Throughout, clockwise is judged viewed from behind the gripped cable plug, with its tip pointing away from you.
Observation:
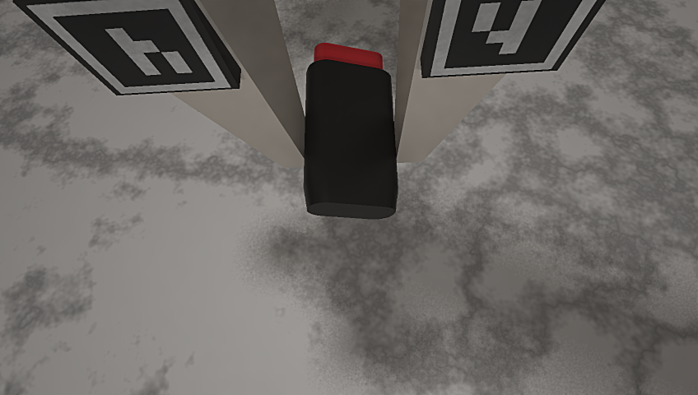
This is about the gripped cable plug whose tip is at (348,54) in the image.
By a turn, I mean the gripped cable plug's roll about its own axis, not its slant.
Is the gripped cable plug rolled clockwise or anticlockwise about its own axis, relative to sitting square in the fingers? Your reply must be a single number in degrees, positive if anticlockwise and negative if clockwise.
-20
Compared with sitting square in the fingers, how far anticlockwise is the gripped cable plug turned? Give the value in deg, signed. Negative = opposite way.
-20
